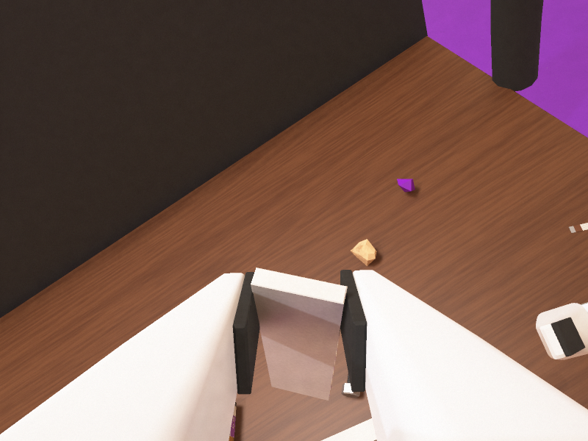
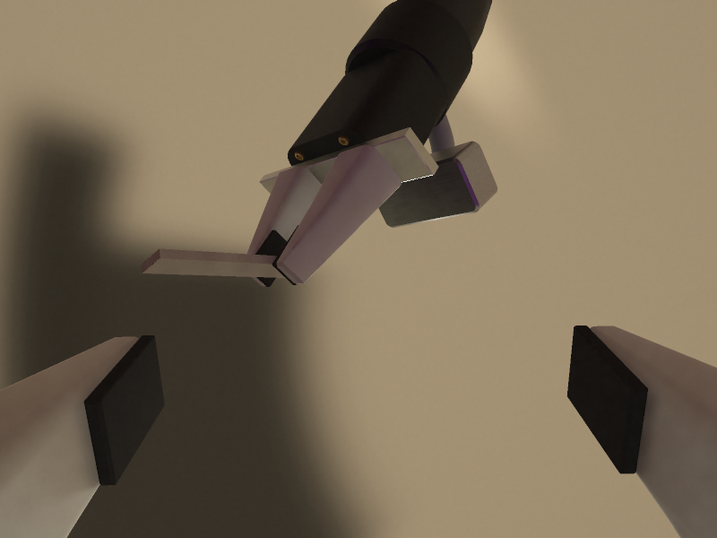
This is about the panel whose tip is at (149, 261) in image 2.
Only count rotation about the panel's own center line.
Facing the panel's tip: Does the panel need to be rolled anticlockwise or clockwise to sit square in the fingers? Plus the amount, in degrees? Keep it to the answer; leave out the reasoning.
Clockwise, 15 degrees
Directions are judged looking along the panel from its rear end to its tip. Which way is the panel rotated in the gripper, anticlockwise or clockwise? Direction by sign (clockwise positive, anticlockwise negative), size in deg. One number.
15
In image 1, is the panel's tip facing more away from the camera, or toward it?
Away
